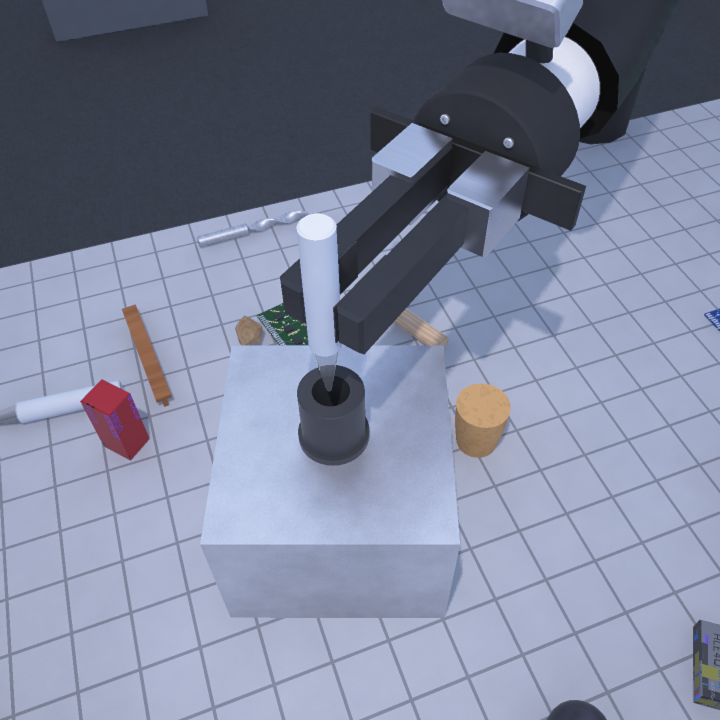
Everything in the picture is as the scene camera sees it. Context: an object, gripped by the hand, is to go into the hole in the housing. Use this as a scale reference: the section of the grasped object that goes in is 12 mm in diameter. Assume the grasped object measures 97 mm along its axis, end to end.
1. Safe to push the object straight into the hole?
Yes. It's lined up and straight, so guide it straight in.
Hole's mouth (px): (330, 390)
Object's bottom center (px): (329, 389)
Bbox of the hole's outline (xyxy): [311, 375, 349, 406]
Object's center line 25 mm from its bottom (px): (326, 354)
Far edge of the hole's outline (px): (329, 375)
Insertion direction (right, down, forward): [0.00, 0.64, 0.77]
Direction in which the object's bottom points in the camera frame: [0.00, 0.64, 0.77]
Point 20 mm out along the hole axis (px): (328, 363)
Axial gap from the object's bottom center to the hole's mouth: 2.5 mm
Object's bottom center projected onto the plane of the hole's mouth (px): (329, 392)
